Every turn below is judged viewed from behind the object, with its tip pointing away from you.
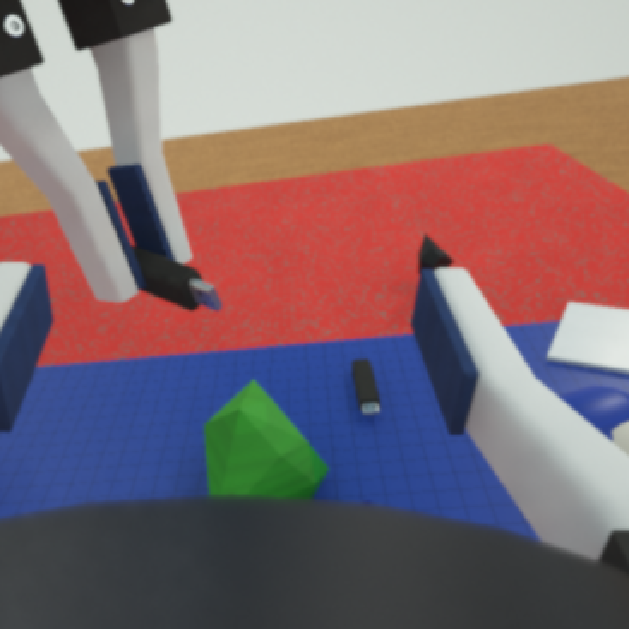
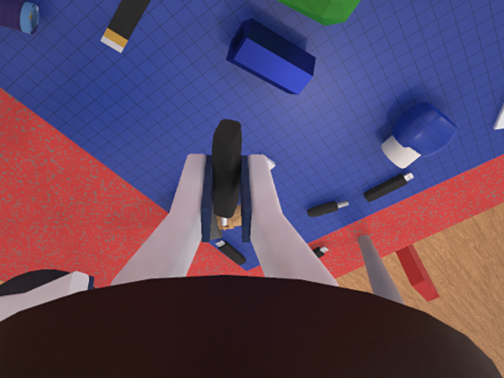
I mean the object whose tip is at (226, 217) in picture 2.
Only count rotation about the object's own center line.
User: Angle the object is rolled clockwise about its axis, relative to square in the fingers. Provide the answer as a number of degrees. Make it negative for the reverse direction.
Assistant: 17
